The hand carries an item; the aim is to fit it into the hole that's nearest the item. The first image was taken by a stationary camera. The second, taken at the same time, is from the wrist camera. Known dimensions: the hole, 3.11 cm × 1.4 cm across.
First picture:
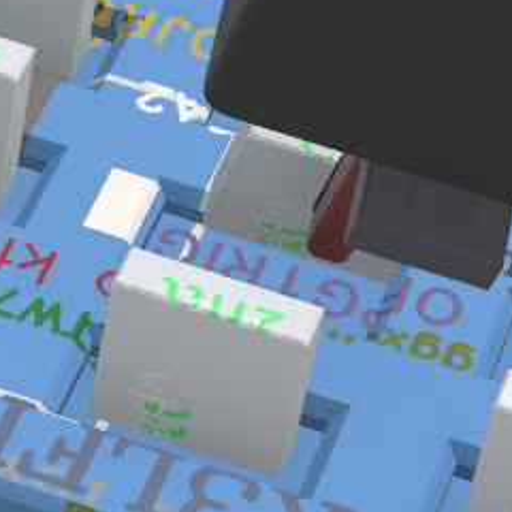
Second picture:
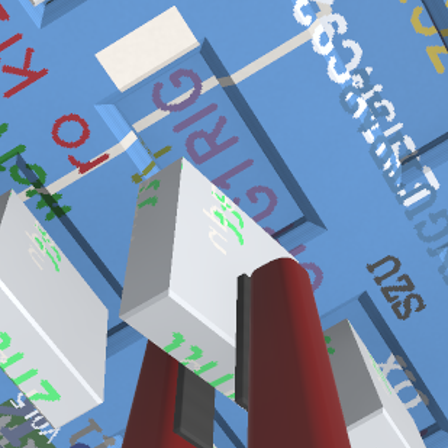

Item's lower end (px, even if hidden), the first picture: (299, 232)

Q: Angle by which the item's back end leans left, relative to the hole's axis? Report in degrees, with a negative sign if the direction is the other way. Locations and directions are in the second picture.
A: 10

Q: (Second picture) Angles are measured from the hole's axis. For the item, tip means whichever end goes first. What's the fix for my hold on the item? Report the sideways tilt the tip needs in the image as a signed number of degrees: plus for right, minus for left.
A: -10°
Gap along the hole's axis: 8 mm
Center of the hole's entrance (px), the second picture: (215, 170)
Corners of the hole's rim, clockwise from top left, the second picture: (113, 109), (200, 56), (310, 227), (229, 273)
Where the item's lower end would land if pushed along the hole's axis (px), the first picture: (289, 276)
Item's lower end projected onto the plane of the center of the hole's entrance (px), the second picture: (217, 198)
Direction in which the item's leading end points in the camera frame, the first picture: [-0.17, 0.50, 0.85]

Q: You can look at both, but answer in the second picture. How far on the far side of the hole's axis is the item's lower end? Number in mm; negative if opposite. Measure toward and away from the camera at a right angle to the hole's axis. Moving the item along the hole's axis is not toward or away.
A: 4

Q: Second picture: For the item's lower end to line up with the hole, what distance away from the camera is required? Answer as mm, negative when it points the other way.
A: -4
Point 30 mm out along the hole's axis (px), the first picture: (303, 79)

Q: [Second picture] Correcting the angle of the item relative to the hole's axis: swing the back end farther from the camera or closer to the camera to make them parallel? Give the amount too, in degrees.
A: 16 deg closer

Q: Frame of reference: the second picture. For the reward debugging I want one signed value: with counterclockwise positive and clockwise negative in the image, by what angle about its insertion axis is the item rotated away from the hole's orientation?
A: 9°

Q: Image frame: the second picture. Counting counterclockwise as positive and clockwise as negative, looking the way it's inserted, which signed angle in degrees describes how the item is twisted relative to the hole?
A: 9°
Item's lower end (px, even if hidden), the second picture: (222, 221)
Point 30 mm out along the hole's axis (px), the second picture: (238, 276)
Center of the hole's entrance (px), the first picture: (265, 257)
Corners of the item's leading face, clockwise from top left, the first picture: (215, 183), (393, 239), (384, 282), (204, 226)
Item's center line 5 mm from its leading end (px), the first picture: (310, 213)
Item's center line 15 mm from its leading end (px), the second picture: (218, 306)
